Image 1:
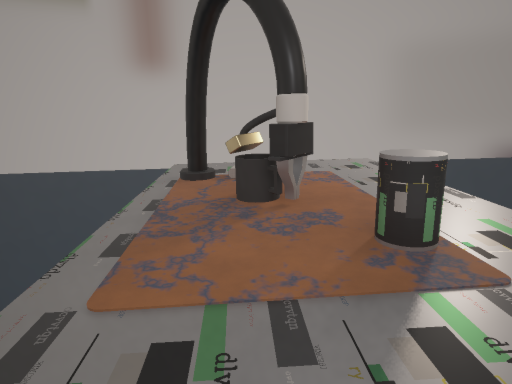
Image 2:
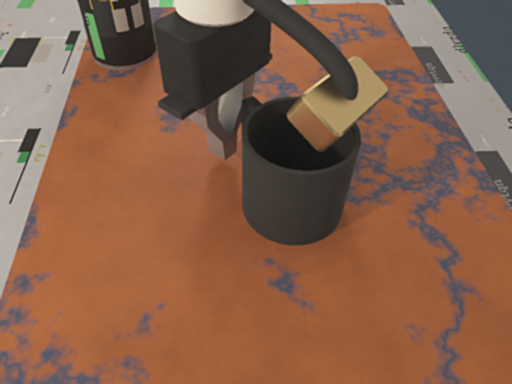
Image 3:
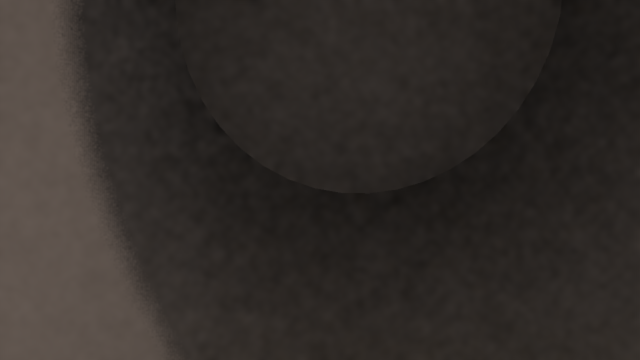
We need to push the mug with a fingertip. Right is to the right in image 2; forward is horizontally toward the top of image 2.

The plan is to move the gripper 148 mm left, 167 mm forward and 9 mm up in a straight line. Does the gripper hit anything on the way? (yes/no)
yes
